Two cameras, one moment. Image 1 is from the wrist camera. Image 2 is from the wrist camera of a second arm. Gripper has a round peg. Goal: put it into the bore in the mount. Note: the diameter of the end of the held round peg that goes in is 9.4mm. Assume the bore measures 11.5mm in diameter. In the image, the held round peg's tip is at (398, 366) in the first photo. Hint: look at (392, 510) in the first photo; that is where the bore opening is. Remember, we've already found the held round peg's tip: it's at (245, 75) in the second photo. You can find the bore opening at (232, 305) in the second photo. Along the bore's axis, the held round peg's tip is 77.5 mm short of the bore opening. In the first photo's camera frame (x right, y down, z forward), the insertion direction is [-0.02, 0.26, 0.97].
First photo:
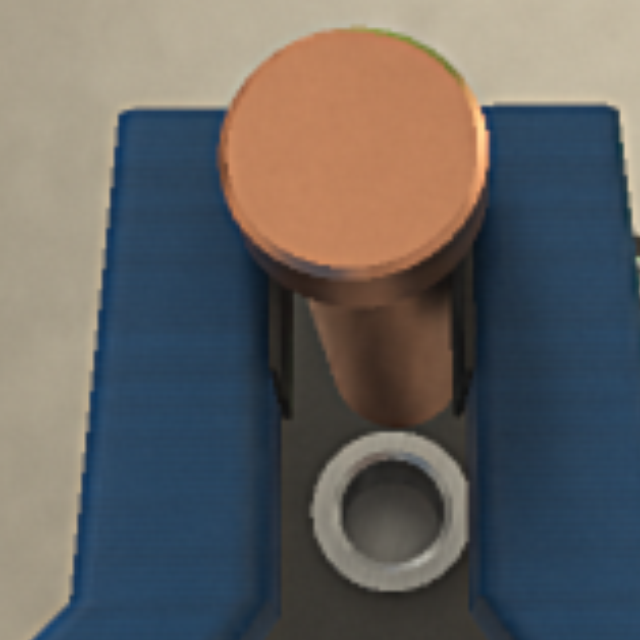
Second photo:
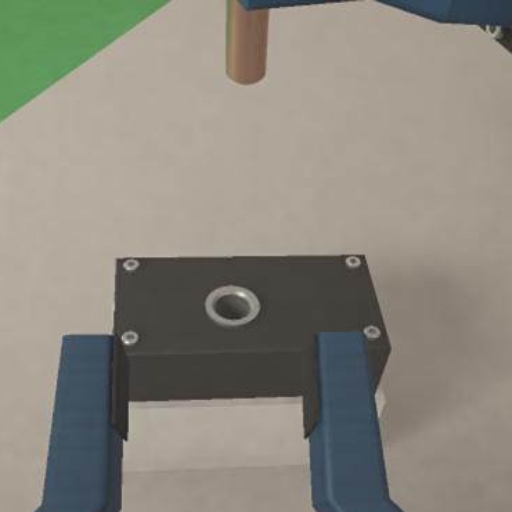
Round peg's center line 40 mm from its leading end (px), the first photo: (358, 178)
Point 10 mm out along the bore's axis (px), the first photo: (392, 499)
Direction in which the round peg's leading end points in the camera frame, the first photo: [0.04, 0.32, 0.95]
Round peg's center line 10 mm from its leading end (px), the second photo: (246, 34)
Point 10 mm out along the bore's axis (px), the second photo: (234, 282)
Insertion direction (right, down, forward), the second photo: [-0.06, 0.62, 0.78]
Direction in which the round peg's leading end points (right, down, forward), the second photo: [-0.01, 0.55, 0.83]
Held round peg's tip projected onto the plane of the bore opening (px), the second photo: (229, 305)
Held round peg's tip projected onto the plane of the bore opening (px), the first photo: (391, 500)
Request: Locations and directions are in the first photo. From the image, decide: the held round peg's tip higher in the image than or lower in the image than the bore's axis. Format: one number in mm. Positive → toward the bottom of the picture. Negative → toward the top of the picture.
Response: -1.1
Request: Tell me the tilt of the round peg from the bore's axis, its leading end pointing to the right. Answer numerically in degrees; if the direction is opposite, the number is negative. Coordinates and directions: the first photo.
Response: 4
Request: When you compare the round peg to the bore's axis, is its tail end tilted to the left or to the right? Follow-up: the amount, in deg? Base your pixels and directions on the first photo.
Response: Left, 4°
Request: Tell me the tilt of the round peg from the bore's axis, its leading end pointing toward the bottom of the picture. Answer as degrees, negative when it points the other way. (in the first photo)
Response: 4
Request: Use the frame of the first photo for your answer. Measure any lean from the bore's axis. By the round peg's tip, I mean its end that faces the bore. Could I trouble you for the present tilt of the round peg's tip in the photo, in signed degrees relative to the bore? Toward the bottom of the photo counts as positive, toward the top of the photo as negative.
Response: +4°
